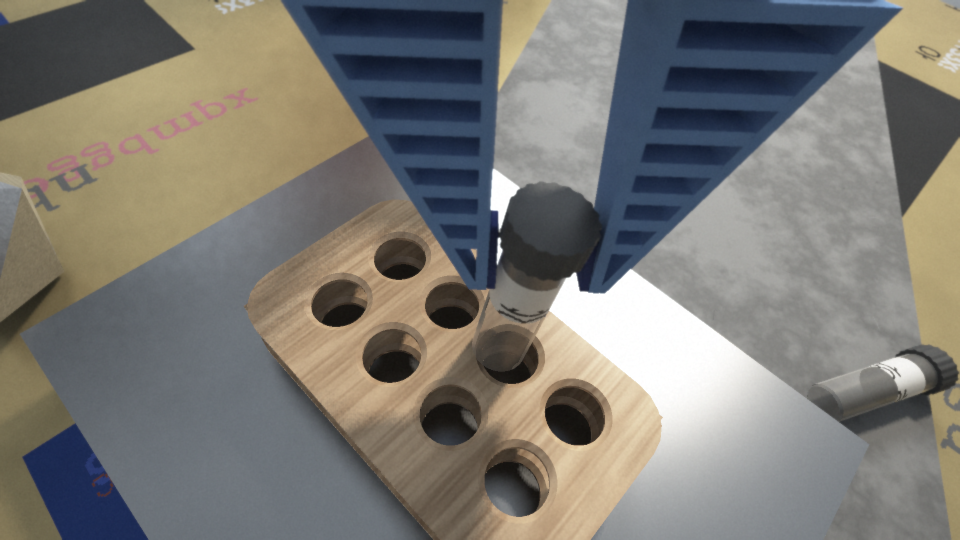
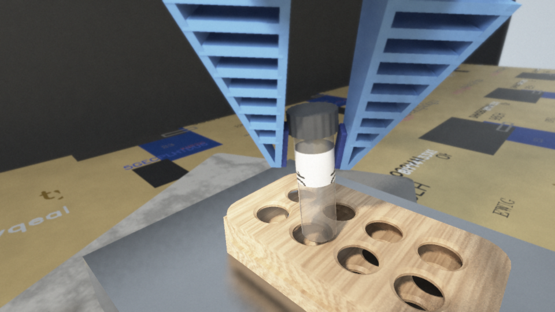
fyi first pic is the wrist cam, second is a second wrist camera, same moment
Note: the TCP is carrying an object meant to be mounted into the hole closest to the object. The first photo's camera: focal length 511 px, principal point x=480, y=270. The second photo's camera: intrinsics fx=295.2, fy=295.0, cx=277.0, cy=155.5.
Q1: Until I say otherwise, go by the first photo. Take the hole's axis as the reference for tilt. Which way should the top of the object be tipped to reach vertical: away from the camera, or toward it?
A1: toward
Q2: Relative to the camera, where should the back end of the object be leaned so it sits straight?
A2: Toward the camera
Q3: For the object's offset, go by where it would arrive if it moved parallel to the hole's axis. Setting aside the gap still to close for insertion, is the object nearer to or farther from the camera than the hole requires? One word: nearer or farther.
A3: farther
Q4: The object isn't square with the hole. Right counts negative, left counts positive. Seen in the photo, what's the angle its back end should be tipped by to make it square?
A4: 4.8°
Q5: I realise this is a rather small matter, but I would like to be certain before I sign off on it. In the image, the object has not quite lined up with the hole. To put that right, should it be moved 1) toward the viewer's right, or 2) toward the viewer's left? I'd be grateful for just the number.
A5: 1
